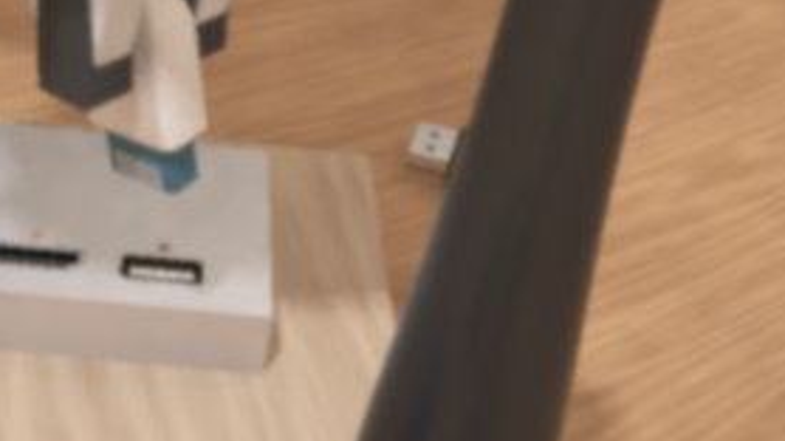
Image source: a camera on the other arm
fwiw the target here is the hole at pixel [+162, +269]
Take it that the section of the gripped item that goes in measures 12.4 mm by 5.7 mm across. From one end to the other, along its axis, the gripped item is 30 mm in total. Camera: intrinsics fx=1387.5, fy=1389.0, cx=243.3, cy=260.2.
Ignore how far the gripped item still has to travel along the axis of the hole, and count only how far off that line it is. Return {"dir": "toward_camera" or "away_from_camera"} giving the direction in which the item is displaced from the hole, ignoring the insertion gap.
{"dir": "toward_camera"}
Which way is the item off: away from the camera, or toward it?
toward
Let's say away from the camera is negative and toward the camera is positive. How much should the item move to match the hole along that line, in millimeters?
-14 mm
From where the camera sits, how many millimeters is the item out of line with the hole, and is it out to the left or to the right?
2 mm, to the left
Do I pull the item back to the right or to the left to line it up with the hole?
right
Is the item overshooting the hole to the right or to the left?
left
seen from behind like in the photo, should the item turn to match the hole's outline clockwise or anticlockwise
anticlockwise
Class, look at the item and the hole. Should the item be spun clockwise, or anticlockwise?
anticlockwise
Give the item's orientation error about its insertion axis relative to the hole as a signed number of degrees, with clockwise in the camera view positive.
40°
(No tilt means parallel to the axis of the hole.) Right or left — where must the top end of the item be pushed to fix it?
It must be pushed to the right.
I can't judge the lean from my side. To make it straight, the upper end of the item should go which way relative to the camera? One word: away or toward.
away
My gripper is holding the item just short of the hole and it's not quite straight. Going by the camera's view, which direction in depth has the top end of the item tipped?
Toward the camera
